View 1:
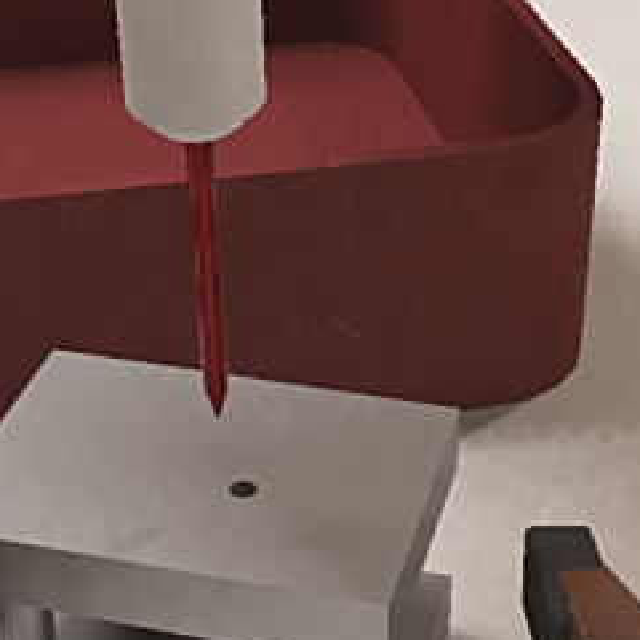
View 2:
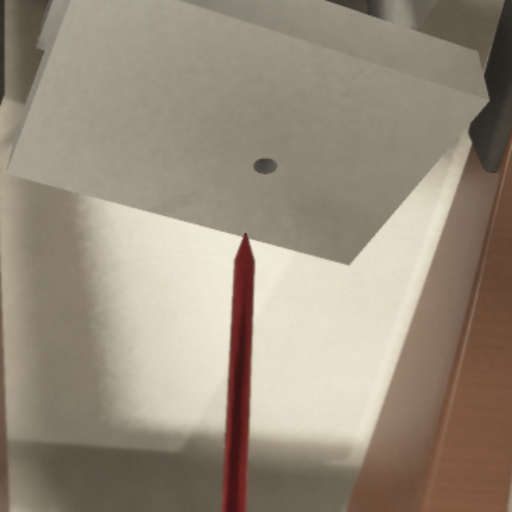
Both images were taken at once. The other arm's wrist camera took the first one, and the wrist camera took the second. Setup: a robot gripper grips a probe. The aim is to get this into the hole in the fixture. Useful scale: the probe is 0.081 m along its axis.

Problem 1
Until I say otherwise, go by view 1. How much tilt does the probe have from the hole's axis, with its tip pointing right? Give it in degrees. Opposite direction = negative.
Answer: 1
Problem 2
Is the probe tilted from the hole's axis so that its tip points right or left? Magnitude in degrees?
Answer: right, 1°
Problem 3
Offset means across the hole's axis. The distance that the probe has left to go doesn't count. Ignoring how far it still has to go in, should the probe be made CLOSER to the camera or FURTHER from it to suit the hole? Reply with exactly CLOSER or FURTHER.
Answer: FURTHER
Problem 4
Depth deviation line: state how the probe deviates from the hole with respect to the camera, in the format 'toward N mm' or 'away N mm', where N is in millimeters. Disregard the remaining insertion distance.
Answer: toward 1 mm
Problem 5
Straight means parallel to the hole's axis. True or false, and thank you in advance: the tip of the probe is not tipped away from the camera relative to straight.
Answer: False
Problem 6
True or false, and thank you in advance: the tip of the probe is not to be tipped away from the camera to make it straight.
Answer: True
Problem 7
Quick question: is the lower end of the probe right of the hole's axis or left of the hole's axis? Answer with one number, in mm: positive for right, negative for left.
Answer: -2
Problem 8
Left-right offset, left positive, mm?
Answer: 2 mm
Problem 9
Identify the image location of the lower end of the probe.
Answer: (218, 416)
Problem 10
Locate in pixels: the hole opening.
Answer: (243, 489)
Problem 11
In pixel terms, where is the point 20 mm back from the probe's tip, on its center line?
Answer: (203, 212)
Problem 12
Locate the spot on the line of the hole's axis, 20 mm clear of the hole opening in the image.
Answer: (237, 288)
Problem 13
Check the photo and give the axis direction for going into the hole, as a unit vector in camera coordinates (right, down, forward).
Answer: [0.01, 0.84, 0.54]
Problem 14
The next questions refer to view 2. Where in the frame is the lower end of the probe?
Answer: (245, 233)
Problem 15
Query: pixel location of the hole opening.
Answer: (265, 166)
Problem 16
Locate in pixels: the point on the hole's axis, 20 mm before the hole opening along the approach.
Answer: (267, 339)
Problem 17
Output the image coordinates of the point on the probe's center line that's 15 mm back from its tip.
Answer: (239, 381)
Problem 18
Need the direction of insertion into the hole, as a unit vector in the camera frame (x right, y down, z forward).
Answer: [0.04, -0.70, 0.71]
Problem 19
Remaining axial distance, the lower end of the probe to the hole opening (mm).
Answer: 8 mm
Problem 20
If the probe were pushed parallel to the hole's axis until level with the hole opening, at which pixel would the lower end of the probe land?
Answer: (246, 169)
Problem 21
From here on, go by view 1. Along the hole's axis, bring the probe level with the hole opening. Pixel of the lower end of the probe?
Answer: (221, 495)
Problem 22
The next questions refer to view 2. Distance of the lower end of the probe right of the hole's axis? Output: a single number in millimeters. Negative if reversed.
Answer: -2
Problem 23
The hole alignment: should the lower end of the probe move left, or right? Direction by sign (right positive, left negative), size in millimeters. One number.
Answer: 2
